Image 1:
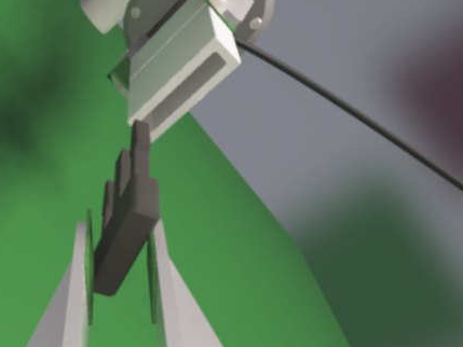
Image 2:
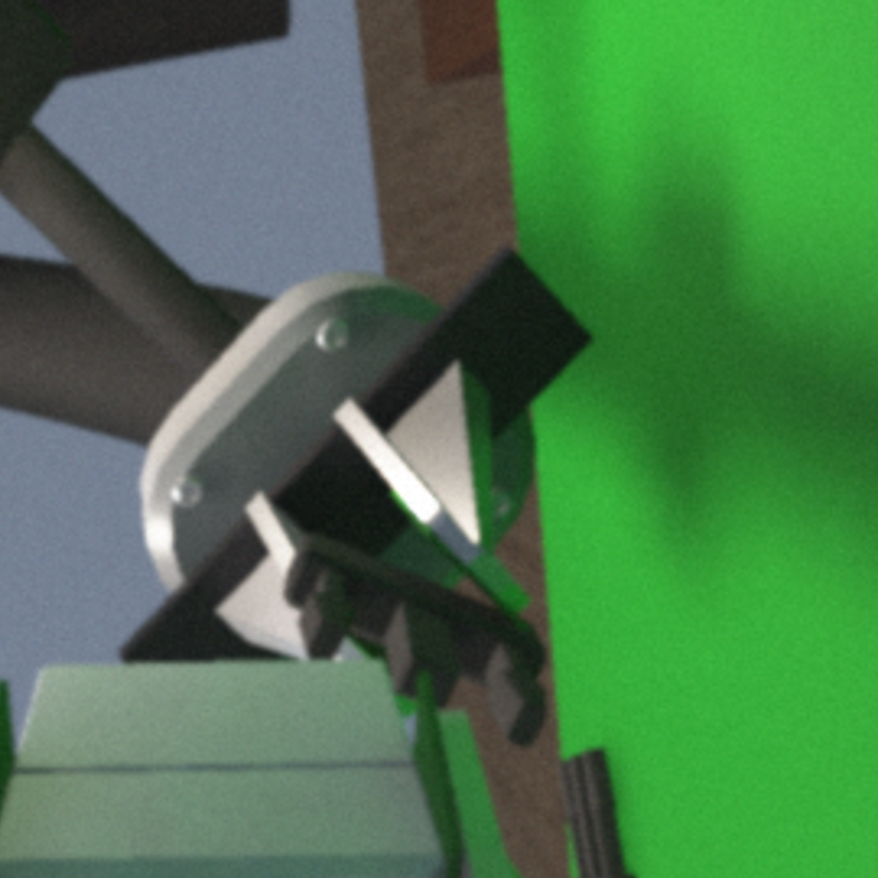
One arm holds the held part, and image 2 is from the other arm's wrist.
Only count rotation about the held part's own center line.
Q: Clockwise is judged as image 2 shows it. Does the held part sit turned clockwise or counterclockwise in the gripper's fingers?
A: Counterclockwise

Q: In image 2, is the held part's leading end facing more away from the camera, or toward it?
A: Toward

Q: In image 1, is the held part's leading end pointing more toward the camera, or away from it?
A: Away

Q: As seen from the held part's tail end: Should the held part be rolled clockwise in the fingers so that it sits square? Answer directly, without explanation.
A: No
